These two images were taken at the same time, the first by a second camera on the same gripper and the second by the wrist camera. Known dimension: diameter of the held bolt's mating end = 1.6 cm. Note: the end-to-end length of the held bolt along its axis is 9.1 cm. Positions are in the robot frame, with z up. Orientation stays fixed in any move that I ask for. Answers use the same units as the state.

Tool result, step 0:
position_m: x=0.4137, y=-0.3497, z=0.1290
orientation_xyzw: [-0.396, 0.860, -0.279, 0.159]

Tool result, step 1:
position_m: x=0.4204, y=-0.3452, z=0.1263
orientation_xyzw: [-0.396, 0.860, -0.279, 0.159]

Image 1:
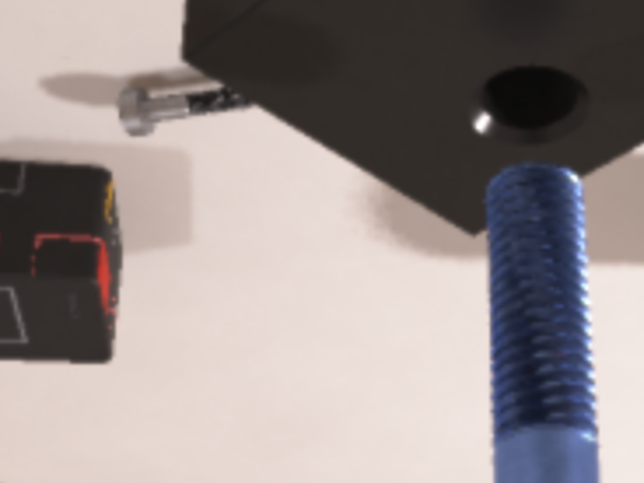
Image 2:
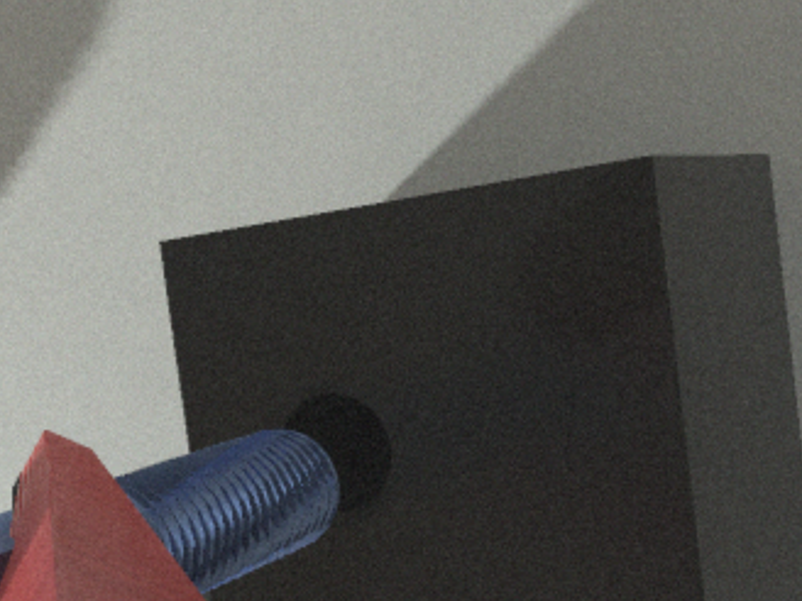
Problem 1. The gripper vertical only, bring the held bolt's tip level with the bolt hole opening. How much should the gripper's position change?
x=0.0000, y=0.0000, z=-0.0193
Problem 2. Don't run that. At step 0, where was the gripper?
x=0.4137, y=-0.3497, z=0.1290
